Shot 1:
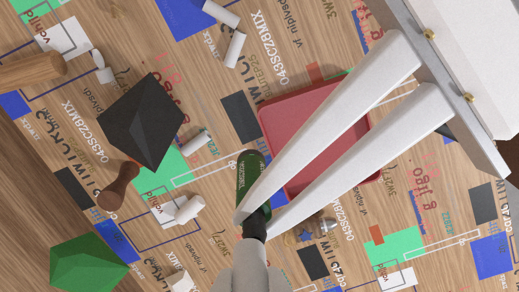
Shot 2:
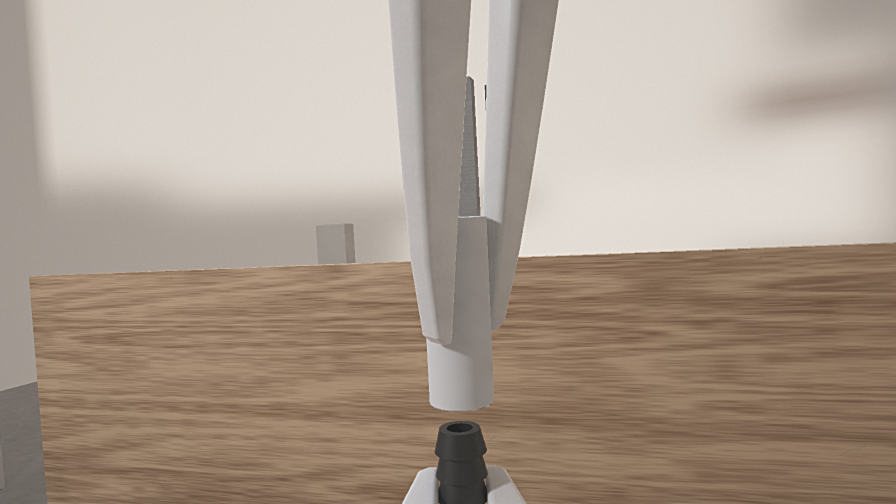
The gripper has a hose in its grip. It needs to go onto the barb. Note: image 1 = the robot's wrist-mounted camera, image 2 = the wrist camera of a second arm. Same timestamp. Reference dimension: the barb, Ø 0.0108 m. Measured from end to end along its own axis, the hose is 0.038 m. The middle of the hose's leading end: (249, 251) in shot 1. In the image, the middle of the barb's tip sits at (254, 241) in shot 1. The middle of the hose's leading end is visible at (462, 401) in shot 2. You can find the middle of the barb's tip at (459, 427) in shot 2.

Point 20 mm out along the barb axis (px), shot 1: (256, 274)
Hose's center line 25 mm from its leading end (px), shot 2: (456, 282)
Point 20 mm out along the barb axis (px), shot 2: (455, 331)
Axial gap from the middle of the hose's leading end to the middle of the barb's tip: 4.6 mm
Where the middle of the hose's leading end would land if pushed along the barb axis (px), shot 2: (463, 423)
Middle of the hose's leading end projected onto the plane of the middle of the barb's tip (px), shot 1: (249, 244)
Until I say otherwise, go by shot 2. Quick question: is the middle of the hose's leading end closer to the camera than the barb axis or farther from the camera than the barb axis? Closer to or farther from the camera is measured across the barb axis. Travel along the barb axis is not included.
Farther
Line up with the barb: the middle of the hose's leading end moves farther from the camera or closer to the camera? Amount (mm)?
Closer, 2.6 mm
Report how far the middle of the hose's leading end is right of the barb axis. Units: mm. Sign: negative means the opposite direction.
0.8
